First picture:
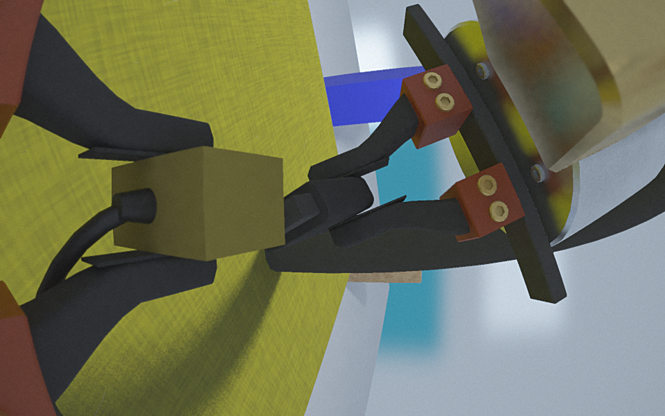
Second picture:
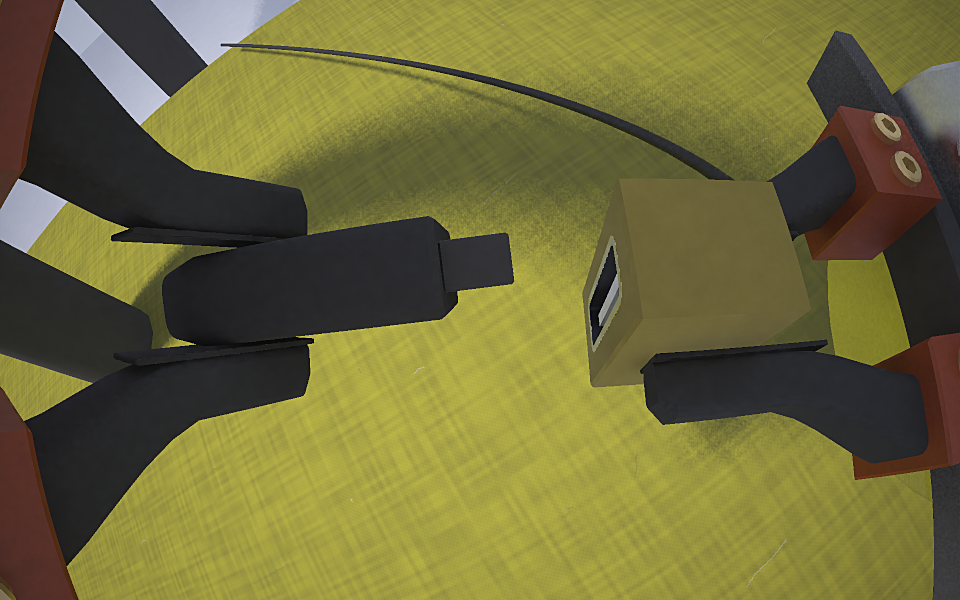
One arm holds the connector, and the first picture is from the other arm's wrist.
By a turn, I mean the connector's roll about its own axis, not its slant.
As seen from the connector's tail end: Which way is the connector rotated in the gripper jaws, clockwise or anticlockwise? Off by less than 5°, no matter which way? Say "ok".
ok
